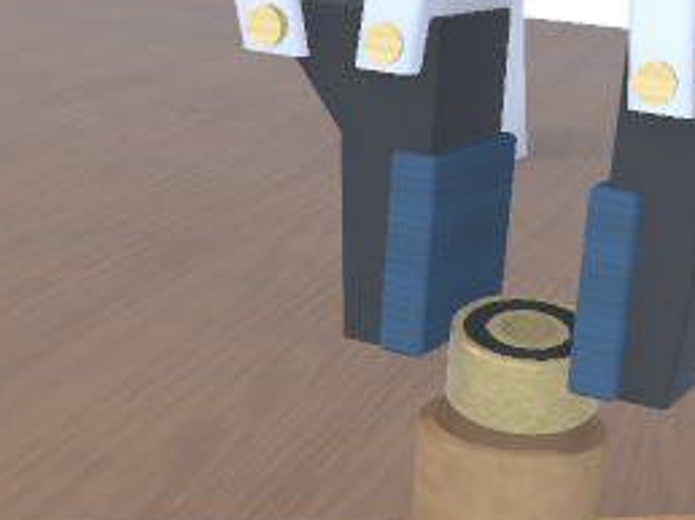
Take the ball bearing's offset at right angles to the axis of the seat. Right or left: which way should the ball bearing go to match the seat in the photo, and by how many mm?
Left, 1 mm
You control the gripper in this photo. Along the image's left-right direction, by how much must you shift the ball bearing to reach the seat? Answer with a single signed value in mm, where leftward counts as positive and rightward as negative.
+1 mm
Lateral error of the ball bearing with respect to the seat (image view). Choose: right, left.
Right
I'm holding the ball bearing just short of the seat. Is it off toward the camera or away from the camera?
It's off away from the camera.
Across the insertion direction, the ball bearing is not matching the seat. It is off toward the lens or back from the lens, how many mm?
Back from the lens, 2 mm.
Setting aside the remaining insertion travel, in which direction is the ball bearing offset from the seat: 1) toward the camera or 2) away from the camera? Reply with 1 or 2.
2
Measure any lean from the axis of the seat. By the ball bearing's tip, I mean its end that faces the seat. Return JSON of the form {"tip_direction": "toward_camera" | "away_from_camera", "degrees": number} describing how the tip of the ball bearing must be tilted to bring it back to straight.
{"tip_direction": "toward_camera", "degrees": 11}
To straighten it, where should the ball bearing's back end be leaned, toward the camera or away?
It should be leaned away from the camera.
